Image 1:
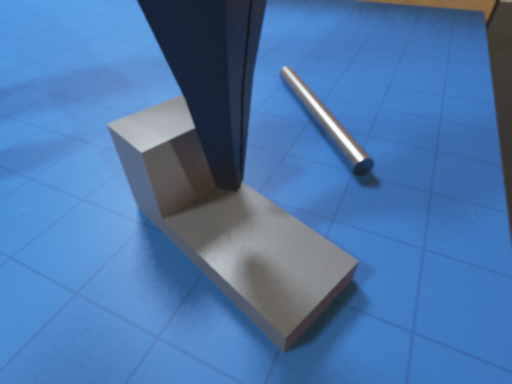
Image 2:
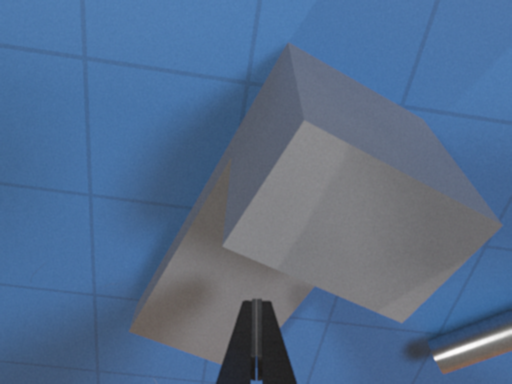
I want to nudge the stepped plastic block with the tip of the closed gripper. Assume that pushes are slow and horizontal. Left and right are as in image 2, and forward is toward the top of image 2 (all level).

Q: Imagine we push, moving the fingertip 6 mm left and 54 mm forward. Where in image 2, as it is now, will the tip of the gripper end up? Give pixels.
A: [235, 164]

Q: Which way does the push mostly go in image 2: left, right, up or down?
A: up

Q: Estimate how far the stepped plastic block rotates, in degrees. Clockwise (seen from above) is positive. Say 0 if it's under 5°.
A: 12
